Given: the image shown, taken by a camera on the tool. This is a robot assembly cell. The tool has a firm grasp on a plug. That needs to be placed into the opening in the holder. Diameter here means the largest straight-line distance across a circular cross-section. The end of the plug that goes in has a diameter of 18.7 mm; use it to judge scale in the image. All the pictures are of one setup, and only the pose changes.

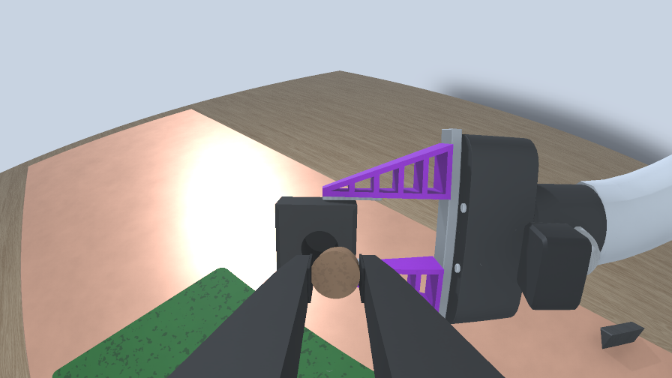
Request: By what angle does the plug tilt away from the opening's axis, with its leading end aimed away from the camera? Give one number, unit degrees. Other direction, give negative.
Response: 7

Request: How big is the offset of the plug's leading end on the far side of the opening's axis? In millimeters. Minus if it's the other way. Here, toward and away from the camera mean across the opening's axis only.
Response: 0.2

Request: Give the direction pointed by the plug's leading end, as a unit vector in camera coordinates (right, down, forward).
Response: [0.09, -0.02, 1.00]

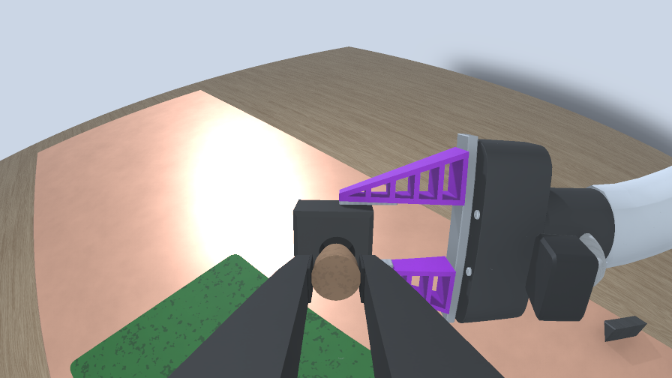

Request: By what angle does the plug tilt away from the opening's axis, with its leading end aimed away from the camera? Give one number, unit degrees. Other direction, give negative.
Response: 4

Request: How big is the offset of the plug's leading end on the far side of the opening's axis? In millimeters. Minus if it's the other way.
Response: -6.7

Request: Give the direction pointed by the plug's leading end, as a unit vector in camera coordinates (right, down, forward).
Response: [0.00, -0.15, 0.99]

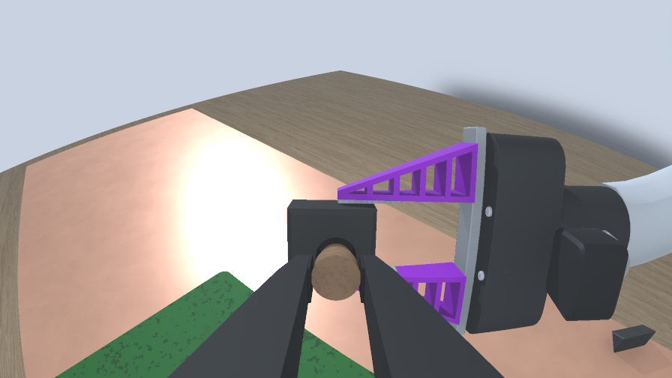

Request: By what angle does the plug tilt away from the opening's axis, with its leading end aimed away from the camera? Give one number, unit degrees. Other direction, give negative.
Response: 0

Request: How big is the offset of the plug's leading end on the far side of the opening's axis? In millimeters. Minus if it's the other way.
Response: 0.0

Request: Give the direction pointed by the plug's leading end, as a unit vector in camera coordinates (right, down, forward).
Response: [0.00, -0.15, 0.99]

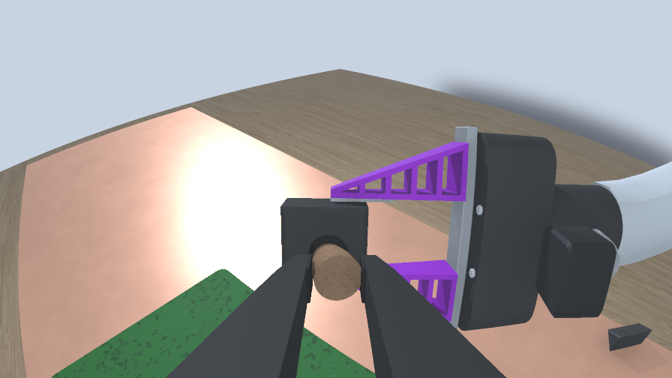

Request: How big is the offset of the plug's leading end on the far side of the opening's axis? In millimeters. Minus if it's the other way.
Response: -0.1

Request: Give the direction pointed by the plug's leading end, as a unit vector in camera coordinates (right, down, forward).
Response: [-0.20, -0.16, 0.97]

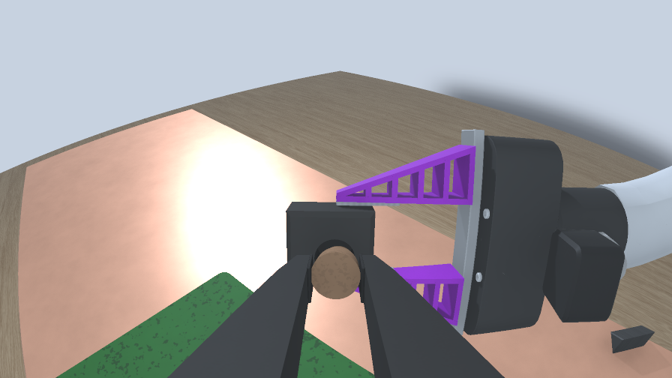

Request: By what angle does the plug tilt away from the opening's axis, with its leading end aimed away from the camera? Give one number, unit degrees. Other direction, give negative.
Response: 6

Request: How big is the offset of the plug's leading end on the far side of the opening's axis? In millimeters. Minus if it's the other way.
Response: 0.0

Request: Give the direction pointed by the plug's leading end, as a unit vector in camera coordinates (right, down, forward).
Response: [0.06, -0.05, 1.00]

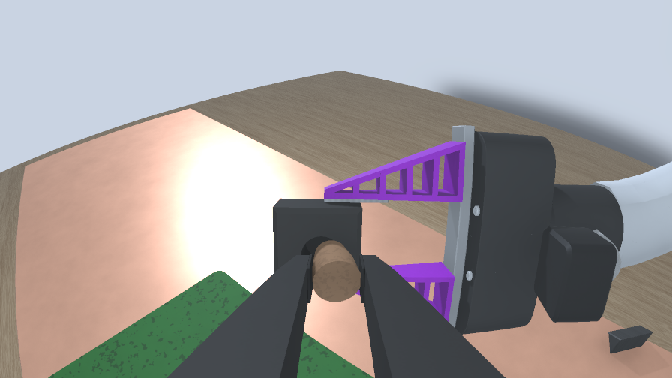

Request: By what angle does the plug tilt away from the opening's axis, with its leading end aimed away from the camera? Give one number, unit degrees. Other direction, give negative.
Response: -9

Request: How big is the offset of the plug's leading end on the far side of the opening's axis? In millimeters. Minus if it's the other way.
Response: -2.1

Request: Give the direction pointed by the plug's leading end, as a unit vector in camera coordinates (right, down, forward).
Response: [-0.13, -0.31, 0.94]

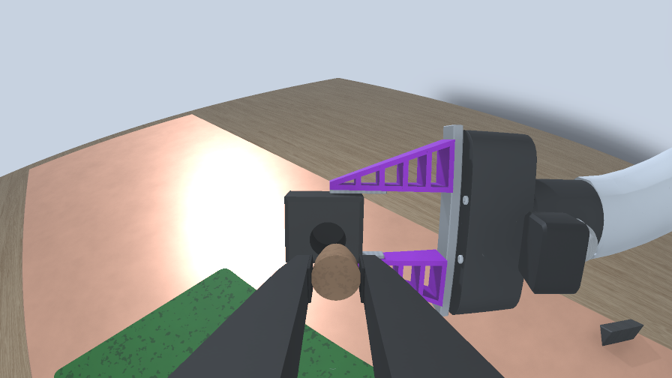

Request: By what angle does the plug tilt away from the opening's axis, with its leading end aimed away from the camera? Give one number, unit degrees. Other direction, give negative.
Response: -1

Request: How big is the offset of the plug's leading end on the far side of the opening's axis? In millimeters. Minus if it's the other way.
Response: 2.2

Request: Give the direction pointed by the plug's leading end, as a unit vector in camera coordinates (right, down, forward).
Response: [0.00, -0.15, 0.99]

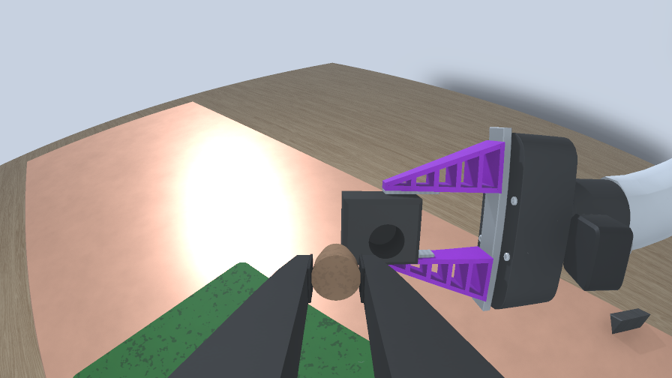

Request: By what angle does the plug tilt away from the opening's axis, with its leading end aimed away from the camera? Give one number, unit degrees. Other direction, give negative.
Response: 2

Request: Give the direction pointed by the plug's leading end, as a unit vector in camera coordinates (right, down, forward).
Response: [0.00, -0.15, 0.99]
